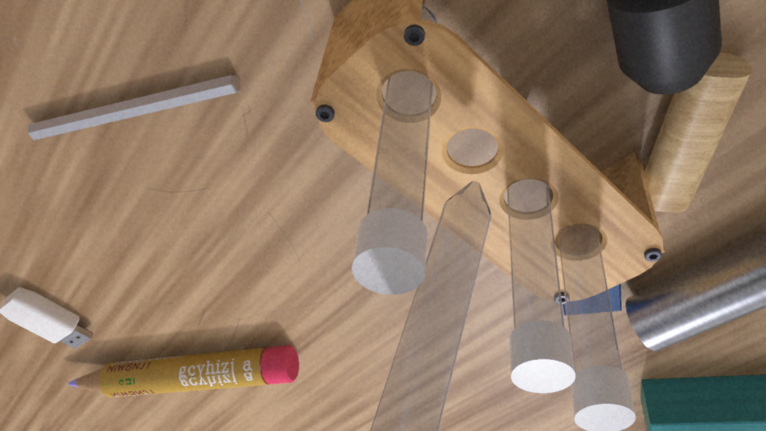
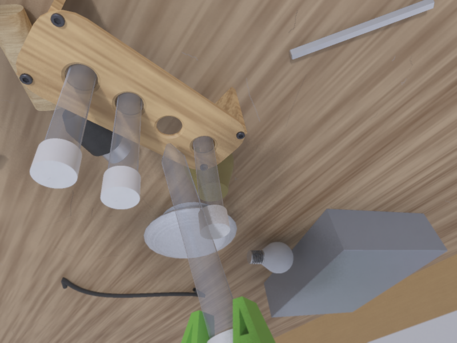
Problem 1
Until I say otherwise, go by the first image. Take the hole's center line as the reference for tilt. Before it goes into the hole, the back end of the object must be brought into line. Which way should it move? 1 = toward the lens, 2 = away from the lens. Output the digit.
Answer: 2
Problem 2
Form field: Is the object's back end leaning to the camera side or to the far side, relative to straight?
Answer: The back end leans 3° to the camera side.
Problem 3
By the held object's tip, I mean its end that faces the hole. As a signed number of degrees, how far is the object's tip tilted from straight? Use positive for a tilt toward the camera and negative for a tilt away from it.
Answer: -3°
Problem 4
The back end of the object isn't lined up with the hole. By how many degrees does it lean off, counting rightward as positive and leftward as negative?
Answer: -10°
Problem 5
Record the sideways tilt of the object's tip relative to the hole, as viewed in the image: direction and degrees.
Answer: Right, 10°
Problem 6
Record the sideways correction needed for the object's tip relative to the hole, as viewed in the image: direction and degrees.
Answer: Left, 10°
